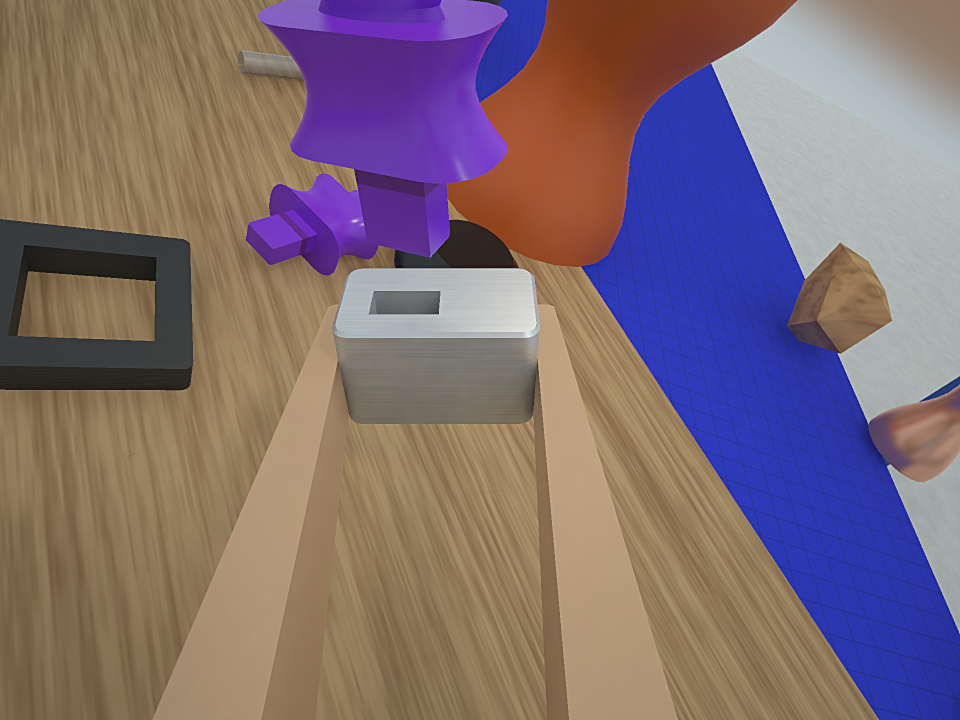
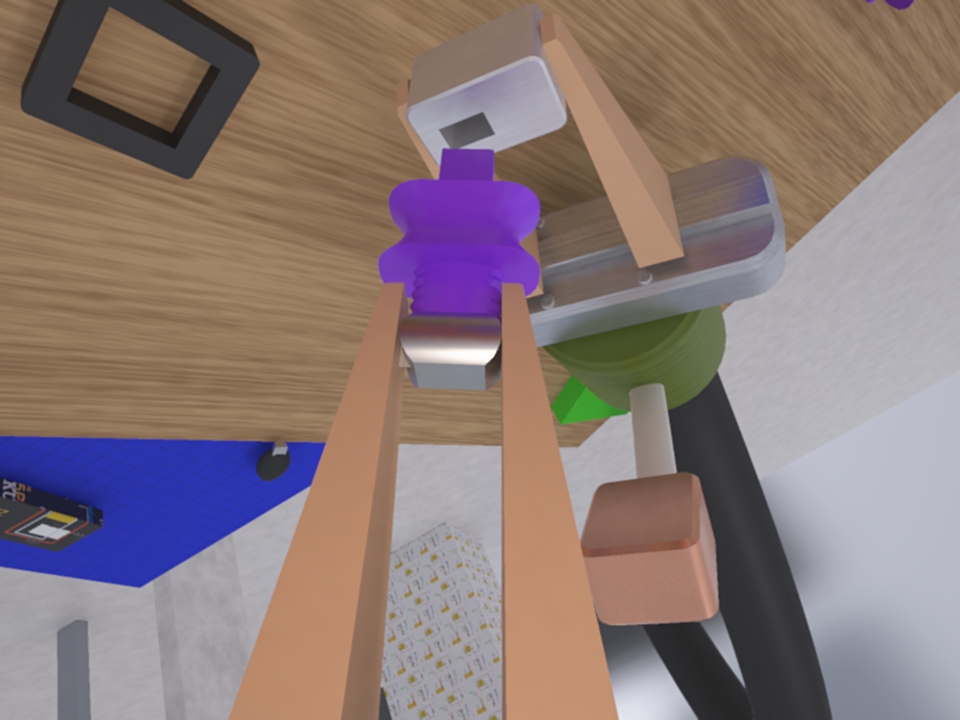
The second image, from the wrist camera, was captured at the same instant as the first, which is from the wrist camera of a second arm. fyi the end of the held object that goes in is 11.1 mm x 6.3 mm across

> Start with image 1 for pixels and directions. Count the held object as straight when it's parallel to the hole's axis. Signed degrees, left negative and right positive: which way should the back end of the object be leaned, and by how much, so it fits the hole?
+2°

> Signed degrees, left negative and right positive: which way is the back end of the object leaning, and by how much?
-2°

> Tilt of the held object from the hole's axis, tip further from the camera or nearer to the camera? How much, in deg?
further, 1°

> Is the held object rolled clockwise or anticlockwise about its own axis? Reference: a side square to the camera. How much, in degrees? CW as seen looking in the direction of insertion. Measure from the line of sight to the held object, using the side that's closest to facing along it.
clockwise, 34°

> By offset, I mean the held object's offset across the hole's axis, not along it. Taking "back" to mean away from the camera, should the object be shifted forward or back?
forward

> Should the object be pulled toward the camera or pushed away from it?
pulled

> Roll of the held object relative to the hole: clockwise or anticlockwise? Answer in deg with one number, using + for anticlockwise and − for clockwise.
-25

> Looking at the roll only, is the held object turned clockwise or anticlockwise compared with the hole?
clockwise
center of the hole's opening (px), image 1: [405, 302]
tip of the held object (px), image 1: [409, 240]
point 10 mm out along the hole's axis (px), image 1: [400, 249]
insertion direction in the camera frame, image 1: [0.00, 0.75, 0.66]
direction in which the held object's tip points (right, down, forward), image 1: [0.03, 0.73, 0.68]
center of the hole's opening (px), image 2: [467, 131]
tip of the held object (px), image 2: [468, 159]
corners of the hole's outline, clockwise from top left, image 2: [438, 129], [483, 111], [495, 134], [451, 151]
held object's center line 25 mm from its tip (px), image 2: [461, 248]
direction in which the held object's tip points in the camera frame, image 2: [0.05, -0.86, 0.51]
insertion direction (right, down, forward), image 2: [0.03, -0.85, 0.53]
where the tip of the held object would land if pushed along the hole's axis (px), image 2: [470, 126]
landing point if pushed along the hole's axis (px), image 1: [414, 299]
